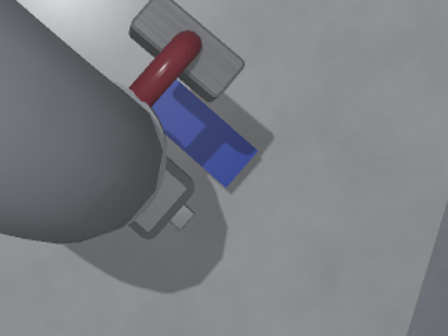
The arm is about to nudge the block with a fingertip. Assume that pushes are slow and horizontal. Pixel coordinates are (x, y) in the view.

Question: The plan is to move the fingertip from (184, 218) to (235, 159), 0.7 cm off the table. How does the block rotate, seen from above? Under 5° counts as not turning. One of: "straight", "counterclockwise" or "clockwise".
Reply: counterclockwise
